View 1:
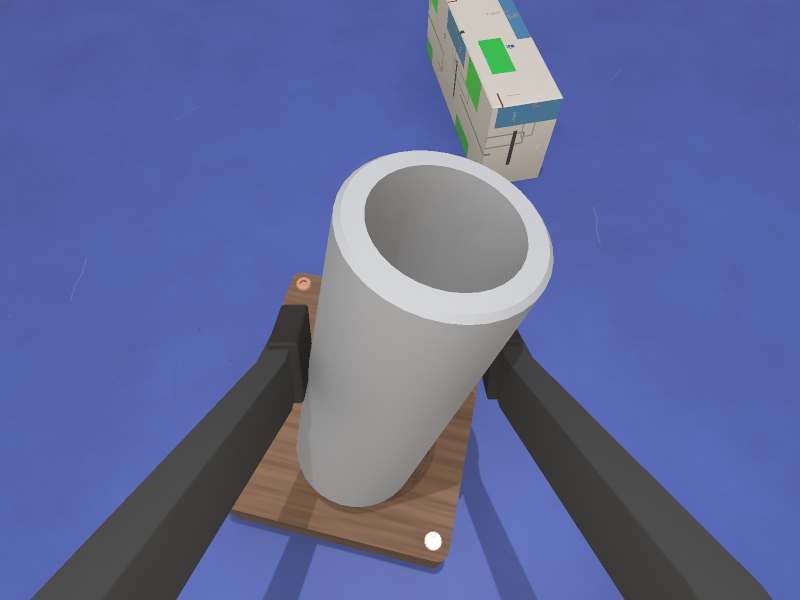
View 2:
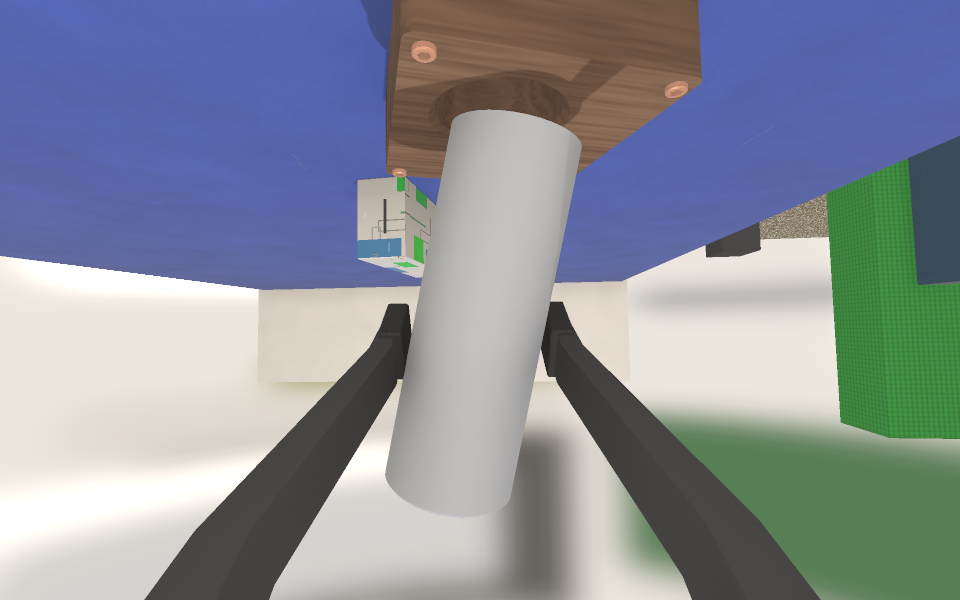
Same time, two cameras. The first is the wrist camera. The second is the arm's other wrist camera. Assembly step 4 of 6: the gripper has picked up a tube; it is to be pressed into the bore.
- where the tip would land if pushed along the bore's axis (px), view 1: [359, 451]
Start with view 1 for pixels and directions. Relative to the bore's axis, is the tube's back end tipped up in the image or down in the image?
up
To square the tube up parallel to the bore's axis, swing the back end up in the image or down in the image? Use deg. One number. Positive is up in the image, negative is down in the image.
-6
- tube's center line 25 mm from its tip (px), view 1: [369, 414]
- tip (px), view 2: [515, 139]
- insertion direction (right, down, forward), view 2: [-0.01, -1.00, 0.06]
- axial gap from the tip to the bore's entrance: 8.9 mm
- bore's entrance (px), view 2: [498, 117]
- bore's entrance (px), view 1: [373, 437]
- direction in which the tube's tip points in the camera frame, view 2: [0.19, -0.98, -0.04]
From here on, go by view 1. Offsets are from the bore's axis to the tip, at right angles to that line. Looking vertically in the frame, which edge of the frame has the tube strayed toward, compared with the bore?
The bottom edge
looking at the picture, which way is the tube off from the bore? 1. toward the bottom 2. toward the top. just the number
1
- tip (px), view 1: [357, 444]
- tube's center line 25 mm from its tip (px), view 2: [499, 222]
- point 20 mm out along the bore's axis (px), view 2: [499, 181]
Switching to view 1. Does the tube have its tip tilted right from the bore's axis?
no
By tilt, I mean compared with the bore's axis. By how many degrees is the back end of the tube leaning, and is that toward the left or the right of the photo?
12°, toward the right.
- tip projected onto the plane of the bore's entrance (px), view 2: [515, 109]
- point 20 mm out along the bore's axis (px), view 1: [370, 420]
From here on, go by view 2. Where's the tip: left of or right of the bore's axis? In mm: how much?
right, 5.2 mm
